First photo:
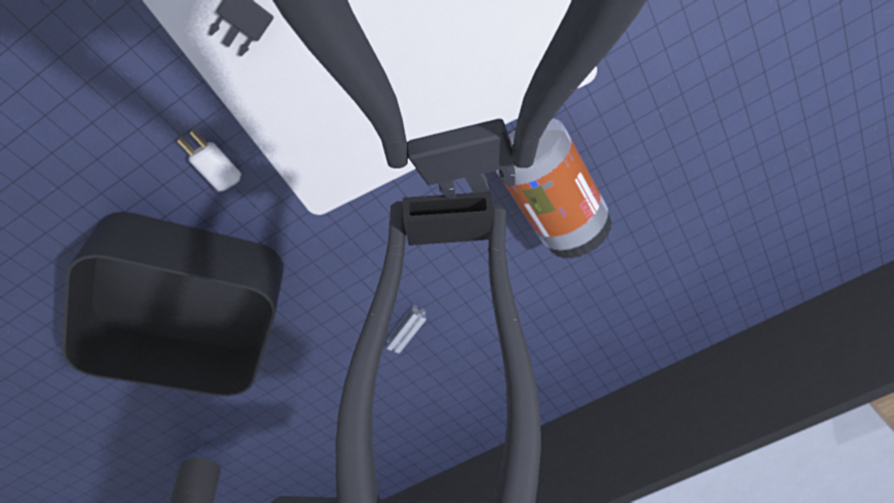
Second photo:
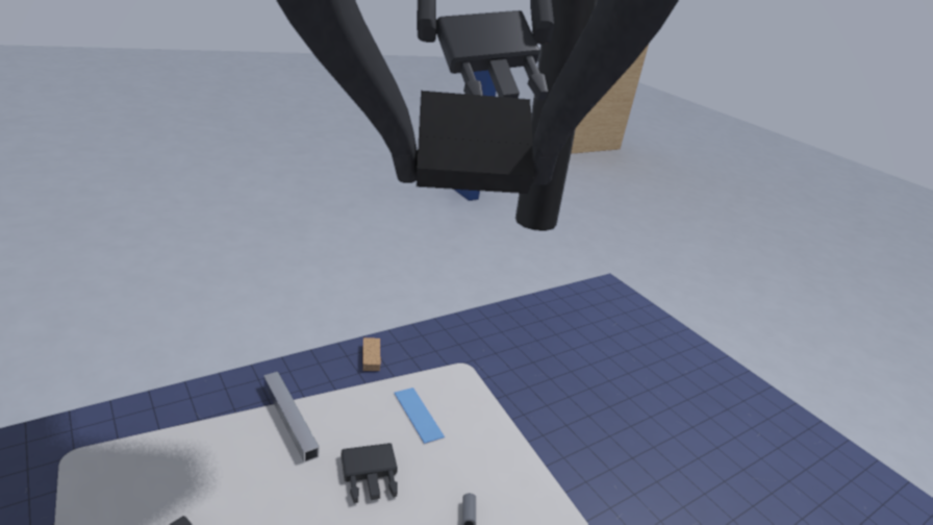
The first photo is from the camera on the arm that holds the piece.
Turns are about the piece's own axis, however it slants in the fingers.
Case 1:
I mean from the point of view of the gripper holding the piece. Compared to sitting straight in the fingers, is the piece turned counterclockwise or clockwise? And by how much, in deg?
counterclockwise, 6 degrees
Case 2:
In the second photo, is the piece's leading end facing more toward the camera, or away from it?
toward
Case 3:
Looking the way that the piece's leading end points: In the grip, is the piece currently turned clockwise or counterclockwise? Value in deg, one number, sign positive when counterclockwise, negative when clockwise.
6
